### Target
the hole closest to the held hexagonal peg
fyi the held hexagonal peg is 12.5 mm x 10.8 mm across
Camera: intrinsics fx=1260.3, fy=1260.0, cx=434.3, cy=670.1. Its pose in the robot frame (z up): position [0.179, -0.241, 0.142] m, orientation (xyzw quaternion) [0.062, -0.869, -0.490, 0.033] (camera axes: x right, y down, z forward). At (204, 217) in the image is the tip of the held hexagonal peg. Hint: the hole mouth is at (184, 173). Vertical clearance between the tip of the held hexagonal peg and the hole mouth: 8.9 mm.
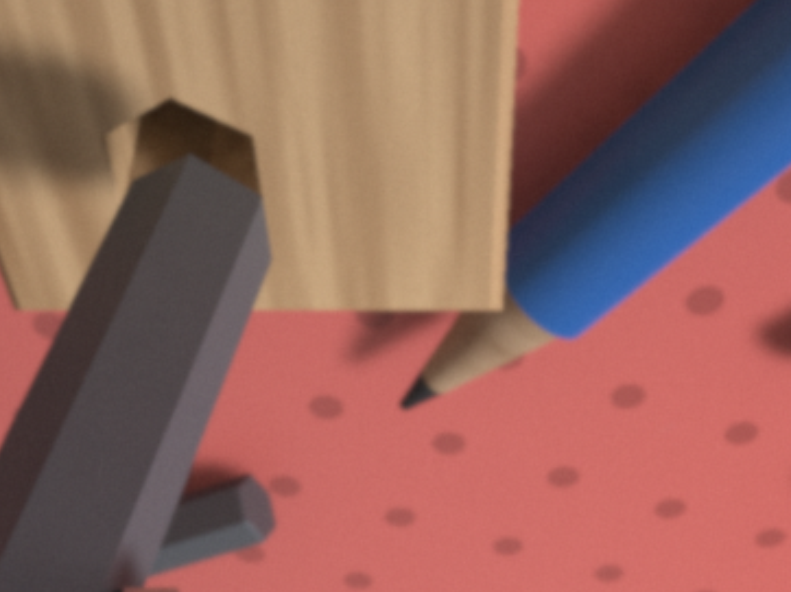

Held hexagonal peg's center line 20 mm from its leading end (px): (125, 396)
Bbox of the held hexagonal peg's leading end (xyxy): [135, 154, 272, 274]
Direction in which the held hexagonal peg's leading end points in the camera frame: [0.20, -0.84, 0.50]
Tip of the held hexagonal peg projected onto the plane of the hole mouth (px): (215, 147)
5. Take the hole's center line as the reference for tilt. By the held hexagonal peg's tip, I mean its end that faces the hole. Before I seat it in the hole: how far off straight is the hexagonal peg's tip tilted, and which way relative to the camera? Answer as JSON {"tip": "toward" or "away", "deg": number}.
{"tip": "toward", "deg": 4}
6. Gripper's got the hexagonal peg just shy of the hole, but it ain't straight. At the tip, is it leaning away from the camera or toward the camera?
Toward
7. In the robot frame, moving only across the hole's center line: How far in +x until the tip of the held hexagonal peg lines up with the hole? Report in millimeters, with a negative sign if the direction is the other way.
2.6
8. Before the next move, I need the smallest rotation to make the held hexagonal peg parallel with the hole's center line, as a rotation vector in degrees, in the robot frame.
[2, -11, 0]
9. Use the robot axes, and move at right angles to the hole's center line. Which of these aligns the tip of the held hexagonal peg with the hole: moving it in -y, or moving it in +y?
+y
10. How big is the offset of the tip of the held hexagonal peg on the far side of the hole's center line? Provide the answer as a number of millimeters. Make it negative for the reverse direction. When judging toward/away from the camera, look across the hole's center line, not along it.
-3.3
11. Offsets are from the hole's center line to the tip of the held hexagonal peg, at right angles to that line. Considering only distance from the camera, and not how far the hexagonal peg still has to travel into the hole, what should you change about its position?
Move it farther from the camera
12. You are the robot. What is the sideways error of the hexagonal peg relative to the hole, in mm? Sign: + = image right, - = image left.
+2.2 mm
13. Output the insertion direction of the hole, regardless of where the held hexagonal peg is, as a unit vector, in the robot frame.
[0.00, 0.00, -1.00]
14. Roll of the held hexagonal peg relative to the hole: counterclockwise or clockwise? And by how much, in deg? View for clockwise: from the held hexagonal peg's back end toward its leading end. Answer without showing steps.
0 degrees
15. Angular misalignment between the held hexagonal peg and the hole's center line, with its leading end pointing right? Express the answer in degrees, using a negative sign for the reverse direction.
11
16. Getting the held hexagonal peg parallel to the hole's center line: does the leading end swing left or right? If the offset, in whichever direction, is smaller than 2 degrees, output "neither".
Left
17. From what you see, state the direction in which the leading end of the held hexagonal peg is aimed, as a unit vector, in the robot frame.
[-0.19, -0.03, -0.98]
